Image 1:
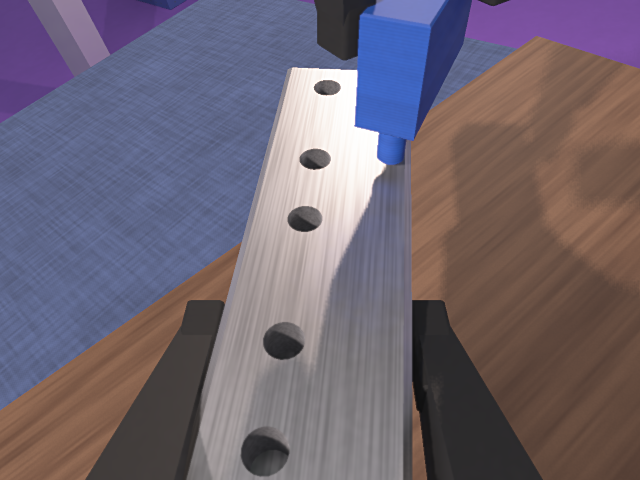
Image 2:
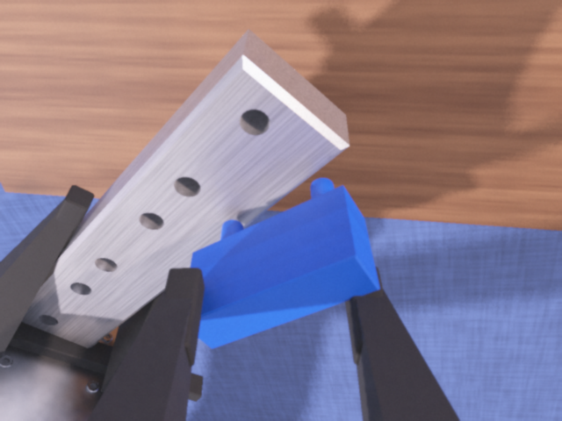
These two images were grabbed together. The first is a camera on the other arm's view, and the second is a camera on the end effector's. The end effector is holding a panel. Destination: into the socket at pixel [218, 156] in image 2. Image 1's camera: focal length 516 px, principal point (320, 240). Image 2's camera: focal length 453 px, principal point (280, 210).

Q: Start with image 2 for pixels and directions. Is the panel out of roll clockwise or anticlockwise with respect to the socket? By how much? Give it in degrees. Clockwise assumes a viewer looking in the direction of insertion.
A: 17 degrees clockwise
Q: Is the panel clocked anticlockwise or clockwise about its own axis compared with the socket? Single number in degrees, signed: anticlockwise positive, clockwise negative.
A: -17
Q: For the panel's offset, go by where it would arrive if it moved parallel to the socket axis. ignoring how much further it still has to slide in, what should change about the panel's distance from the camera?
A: make it closer
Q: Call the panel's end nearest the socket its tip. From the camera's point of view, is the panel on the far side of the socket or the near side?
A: The far side
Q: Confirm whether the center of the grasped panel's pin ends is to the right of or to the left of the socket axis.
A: Right
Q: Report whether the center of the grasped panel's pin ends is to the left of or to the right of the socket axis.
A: Right
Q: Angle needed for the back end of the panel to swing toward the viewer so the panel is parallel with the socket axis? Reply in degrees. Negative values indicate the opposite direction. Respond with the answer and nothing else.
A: -3
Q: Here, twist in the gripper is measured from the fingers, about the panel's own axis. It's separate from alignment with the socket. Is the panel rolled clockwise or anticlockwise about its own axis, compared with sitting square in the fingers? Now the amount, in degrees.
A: 31 degrees anticlockwise
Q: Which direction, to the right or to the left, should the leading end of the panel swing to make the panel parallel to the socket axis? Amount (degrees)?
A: 2 degrees right
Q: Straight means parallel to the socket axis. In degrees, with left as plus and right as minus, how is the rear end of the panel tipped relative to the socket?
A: -2°
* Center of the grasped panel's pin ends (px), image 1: (408, 124)
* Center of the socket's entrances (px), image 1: (321, 120)
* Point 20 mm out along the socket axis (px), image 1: (320, 46)
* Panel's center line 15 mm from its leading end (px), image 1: (416, 66)
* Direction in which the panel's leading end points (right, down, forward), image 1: [0.00, 0.69, 0.72]
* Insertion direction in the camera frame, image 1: [0.02, 0.64, 0.77]
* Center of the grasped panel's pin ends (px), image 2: (275, 206)
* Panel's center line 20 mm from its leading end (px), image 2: (275, 260)
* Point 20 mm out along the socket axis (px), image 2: (206, 211)
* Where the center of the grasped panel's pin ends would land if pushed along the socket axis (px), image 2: (276, 202)
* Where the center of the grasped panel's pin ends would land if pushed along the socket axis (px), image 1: (407, 129)
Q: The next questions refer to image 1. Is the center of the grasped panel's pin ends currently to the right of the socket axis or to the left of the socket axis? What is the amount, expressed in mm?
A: 21.2 mm right
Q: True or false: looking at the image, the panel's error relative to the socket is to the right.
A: True
